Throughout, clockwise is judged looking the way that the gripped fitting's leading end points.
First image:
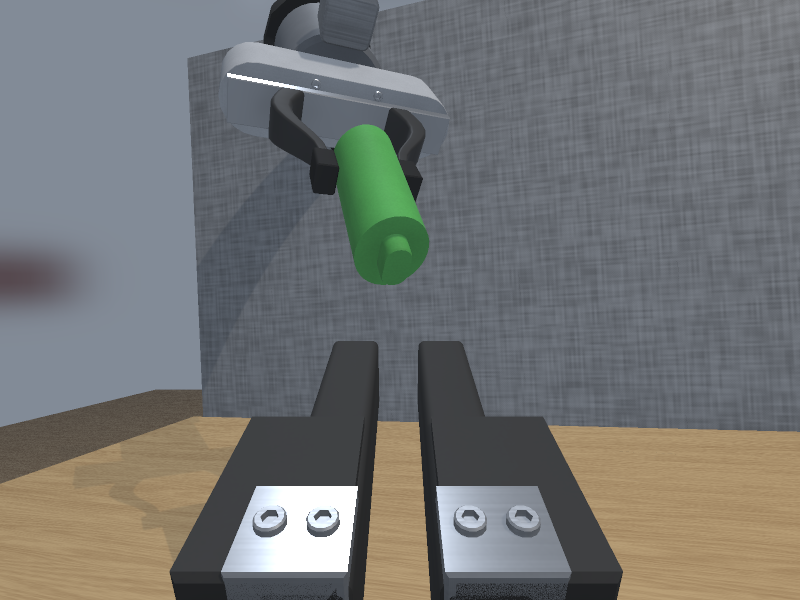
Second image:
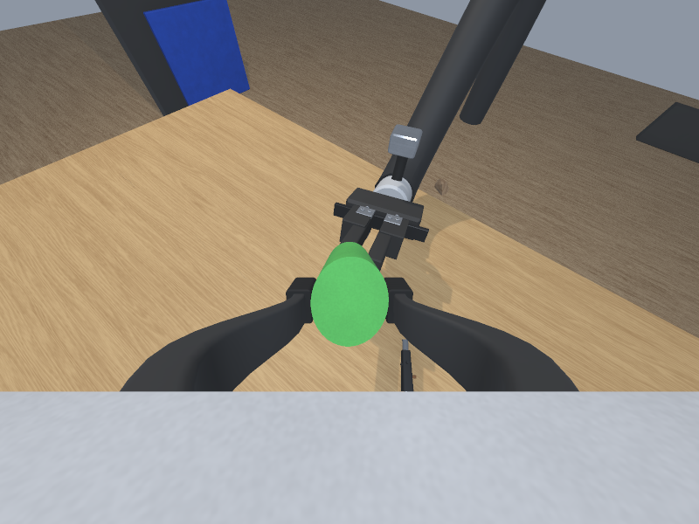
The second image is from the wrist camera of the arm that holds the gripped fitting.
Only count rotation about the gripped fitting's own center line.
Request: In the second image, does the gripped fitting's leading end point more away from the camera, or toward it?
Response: Away
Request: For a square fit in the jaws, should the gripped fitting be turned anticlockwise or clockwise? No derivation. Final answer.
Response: Anticlockwise
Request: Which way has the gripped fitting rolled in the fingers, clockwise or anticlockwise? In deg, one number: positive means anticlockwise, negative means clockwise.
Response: -6
